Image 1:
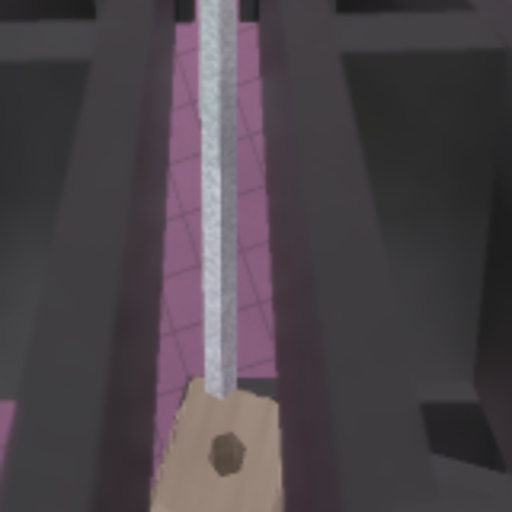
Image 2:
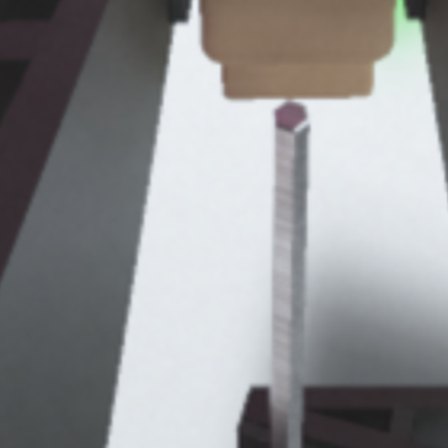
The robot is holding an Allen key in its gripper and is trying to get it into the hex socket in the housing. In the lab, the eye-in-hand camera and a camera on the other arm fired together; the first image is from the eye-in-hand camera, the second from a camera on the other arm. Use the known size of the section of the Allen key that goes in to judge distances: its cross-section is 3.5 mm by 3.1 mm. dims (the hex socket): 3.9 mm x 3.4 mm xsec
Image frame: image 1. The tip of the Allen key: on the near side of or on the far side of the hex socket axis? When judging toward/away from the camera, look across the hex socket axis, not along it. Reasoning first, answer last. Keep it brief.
Image 1: tip at [220, 380], hex socket at [226, 453]
Image 2: tip at [291, 114], hex socket at [297, 45]
Let g be the gap along the axis, d the offset away from image 1's camera, and s the offset to the right in image 1
s ≈ -0.6 mm
In image 1 it looks 5.1 mm out along the axis: 0.51 g + 0.86 d = 5.1
In image 2 it looks 5.5 mm out along the axis: 0.71 g - 0.22 d + 0.67 s = 5.5
Solving: g = 8.6 mm, d = 0.8 mm
=> Far side
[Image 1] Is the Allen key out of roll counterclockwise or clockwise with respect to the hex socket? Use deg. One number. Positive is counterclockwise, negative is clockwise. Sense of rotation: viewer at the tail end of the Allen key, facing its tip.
22
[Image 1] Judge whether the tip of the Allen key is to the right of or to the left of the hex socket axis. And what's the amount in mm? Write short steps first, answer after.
Tip at [220, 380], hex socket at [226, 453]
Gap along the axis ≈ 8.7 mm
Pushed straight in, it lands at [220, 444]
Its miss has a component of 6.4 px left
Scale that way ≈ 10.01 px/mm
Offset = 6.4 / 10.01 = 0.6 mm
=> 0.6 mm left
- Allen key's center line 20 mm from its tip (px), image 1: [219, 216]
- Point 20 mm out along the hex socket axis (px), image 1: [227, 301]
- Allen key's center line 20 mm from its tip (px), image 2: [288, 270]
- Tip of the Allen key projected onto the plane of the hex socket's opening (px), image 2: [291, 37]
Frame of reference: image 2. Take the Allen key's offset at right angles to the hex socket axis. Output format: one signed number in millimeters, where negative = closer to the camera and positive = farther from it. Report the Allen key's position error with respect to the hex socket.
0.9
